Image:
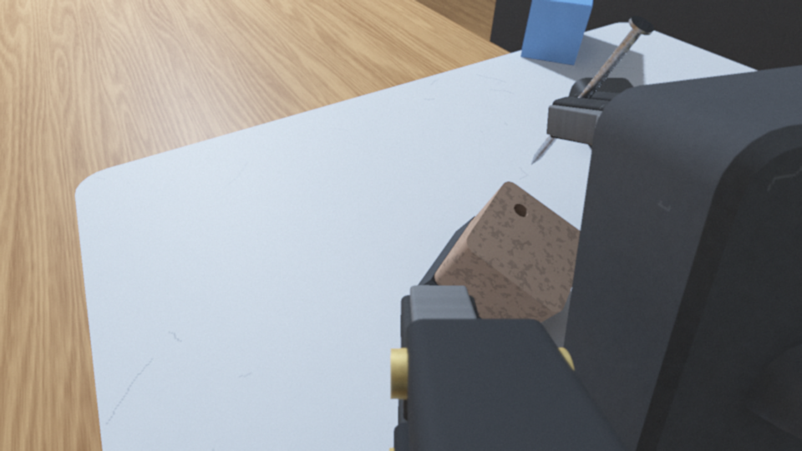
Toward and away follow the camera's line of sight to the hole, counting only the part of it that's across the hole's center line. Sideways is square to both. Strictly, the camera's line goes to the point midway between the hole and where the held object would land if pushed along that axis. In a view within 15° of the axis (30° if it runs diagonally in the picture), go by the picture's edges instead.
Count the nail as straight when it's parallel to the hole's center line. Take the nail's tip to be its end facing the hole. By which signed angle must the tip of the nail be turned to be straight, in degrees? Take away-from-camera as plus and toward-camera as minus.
-4°
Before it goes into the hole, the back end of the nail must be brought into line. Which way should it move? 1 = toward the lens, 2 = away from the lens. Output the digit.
2
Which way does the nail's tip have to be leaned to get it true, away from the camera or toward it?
Toward
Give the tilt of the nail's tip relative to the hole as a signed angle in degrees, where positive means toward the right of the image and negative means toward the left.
+2°
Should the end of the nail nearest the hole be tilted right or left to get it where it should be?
left
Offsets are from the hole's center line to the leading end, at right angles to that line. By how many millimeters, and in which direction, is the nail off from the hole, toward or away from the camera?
24.0 mm away from the camera
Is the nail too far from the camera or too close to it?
Too far from the camera, by 24.0 mm.
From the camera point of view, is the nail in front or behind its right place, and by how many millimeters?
Behind, 24.0 mm
